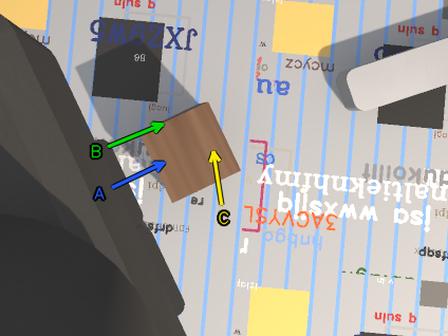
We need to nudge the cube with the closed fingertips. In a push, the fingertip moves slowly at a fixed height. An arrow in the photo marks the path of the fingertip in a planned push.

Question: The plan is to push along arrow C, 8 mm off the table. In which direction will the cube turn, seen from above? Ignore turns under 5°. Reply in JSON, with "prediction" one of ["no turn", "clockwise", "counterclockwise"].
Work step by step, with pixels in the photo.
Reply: The push goes from [221, 203] to [213, 152].
In the photo, it goes mostly up.
The center of mass is at [186, 149].
The push's line passes right of the center of mass.
Pushing up, right of the center of mass, turns it counterclockwise.
Answer: {"prediction": "counterclockwise"}
